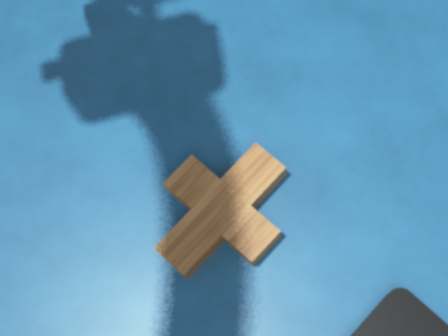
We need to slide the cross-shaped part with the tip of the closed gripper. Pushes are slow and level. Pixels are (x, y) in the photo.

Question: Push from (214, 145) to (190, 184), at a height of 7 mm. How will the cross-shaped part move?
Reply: It slides, and turns counterclockwise by about 30° (seen from above).
